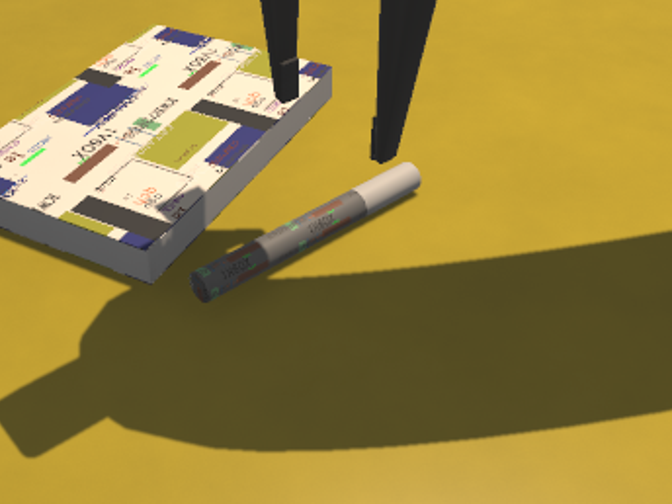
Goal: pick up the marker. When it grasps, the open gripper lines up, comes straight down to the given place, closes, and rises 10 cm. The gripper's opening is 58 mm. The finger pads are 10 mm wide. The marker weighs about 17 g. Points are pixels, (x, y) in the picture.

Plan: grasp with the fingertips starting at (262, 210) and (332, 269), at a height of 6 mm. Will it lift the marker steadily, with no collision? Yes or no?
Yes
